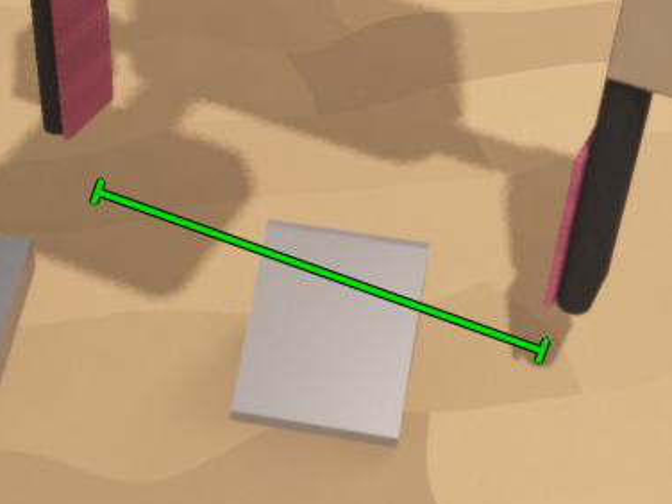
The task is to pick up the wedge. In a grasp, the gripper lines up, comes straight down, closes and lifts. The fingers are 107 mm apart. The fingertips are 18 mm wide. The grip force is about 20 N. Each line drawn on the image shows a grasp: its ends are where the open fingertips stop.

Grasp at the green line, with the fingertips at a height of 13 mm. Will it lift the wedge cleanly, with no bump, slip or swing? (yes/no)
yes
